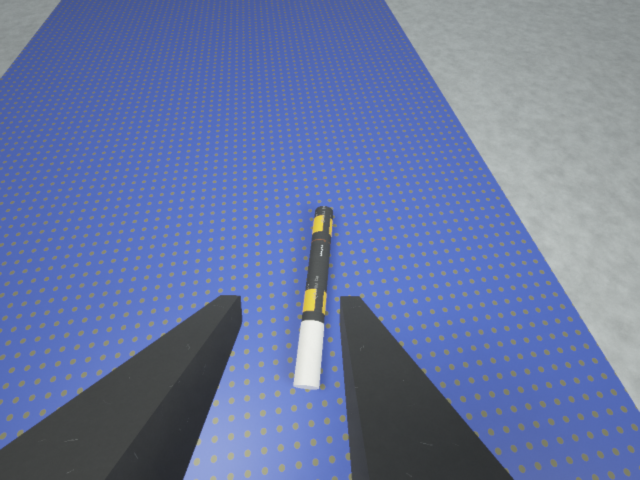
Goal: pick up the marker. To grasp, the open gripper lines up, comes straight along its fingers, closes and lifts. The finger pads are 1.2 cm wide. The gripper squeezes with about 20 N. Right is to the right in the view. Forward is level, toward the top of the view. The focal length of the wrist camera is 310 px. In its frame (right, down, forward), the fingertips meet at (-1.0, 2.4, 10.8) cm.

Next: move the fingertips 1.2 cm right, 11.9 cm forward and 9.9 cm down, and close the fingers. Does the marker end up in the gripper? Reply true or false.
false

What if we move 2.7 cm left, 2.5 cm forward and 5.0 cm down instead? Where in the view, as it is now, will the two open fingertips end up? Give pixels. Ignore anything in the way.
(217, 297) and (282, 297)

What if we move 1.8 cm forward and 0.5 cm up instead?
(245, 255) and (338, 255)

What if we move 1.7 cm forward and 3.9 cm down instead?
(263, 304) and (334, 304)

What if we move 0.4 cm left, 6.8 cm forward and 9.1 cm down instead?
(276, 262) and (324, 263)
